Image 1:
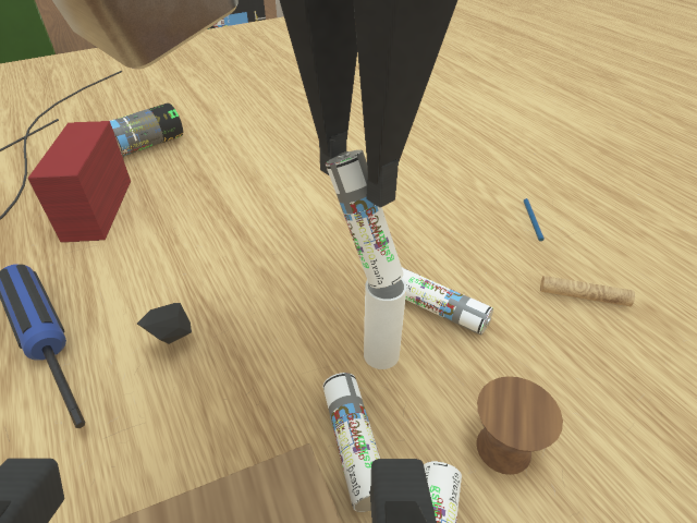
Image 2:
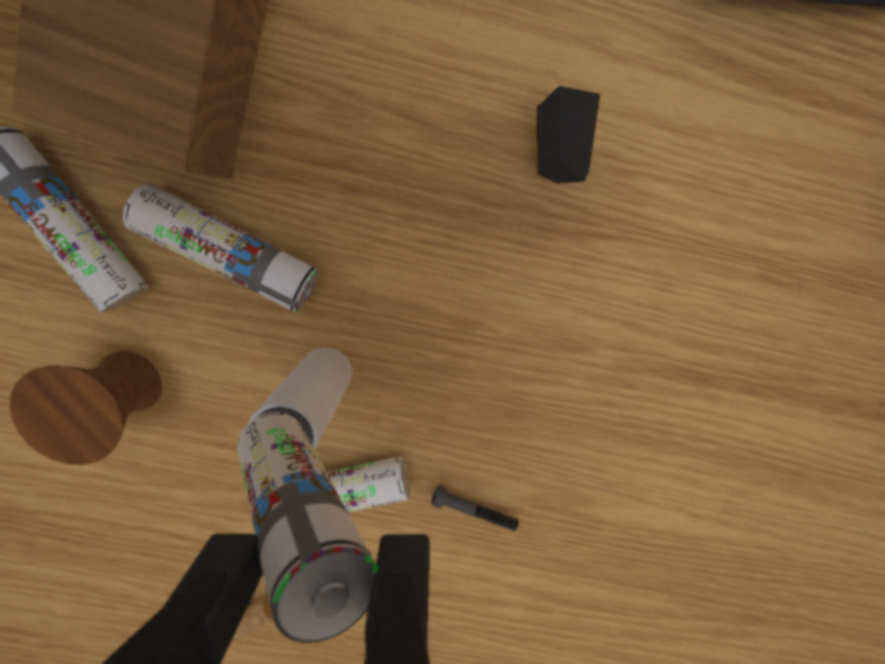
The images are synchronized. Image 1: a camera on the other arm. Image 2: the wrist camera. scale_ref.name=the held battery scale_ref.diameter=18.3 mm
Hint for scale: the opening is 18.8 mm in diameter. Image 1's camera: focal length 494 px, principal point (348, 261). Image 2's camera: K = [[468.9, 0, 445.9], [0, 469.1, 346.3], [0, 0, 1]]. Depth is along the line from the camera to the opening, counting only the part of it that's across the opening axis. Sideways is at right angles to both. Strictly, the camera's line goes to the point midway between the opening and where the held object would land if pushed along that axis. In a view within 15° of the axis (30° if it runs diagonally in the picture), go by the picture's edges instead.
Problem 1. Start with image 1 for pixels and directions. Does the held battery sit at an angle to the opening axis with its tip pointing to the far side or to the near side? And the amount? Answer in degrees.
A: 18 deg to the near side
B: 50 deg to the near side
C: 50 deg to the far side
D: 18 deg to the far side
A
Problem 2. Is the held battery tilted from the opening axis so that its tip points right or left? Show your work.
Tip at (386, 279)
50 mm back along its center line: (354, 187)
If it were straight, that would be at (391, 196)
The difference has a component of 39.2 px left
At about 2.21 px/mm, that's 39.2 / 2.21 = 17.7 mm
Its tail end leans asin(17.7 / 50) = 21° that way, so its tip points right
=> right
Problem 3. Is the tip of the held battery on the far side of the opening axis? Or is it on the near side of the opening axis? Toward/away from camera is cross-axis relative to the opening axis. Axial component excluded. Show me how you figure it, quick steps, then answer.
Image 1: tip at (386, 279), opening at (385, 285)
Image 2: tip at (271, 442), opening at (282, 435)
Let g be the gap along the axis, d the offset away from image 1's camera, and s the offset to the right in image 1
s ≈ 0.0 mm
In image 1 it looks 3.4 mm out along the axis: 0.71 g + 0.71 d = 3.4
In image 2 it looks -1.4 mm across the axis (right is positive): 0.98 d - 0.21 s = -1.4
Solving: g = 6.2 mm, d = -1.4 mm
=> near side
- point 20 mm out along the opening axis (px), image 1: (387, 256)
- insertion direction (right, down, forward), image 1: [0.00, 0.74, 0.67]
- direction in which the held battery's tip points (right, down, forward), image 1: [0.33, 0.87, 0.36]
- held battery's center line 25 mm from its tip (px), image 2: (287, 483)
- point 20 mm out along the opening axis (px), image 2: (257, 471)
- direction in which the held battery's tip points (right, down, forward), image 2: [-0.47, -0.23, 0.85]
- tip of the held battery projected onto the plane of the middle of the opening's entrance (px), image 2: (279, 432)
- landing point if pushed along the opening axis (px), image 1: (385, 287)
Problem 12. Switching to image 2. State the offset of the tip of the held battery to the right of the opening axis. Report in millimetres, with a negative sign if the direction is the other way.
-1.4
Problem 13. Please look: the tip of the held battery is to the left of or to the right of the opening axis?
left
